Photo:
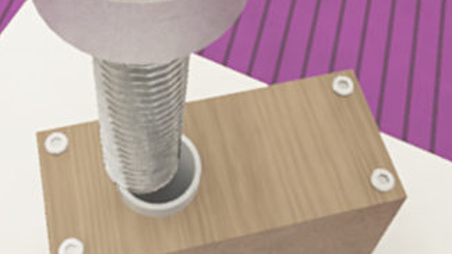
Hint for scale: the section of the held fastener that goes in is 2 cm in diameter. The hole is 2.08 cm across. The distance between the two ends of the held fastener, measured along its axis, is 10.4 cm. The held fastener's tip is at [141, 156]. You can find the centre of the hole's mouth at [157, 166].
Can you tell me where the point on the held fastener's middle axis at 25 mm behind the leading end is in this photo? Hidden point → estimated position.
[141, 115]
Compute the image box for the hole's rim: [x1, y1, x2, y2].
[119, 131, 195, 204]
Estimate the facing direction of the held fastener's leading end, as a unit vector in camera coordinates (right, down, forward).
[-0.05, 0.61, 0.79]
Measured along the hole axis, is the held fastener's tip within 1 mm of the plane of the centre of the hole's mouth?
no
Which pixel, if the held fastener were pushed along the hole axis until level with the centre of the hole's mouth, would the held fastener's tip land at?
[142, 178]
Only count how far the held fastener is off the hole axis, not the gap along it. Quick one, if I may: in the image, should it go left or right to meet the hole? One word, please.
right
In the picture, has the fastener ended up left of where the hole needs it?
Yes
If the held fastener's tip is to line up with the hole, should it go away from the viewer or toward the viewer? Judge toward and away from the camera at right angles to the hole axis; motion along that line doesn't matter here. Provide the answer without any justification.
away
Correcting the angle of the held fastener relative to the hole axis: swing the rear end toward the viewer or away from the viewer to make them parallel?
away
